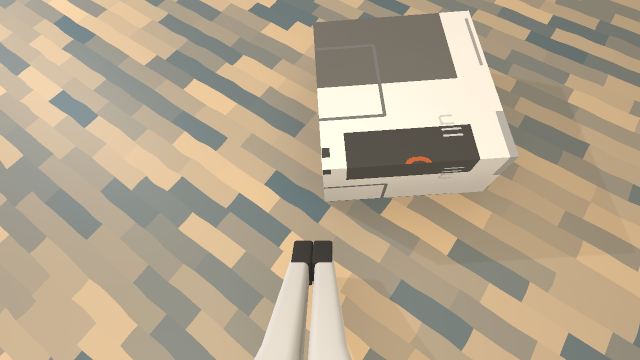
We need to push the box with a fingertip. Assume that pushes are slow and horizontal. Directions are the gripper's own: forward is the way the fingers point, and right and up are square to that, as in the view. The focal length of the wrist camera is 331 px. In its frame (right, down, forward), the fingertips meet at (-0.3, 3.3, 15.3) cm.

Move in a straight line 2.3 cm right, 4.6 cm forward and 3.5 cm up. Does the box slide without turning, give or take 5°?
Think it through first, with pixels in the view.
The push goes from (313, 252) to (358, 143).
In the view, it goes mostly up.
The center of mass is at (396, 106). Projected to the push's height, it's at (394, 114).
The push's line passes left of the center of mass.
Pushing up, left of the center of mass, turns it clockwise.
Answer: No
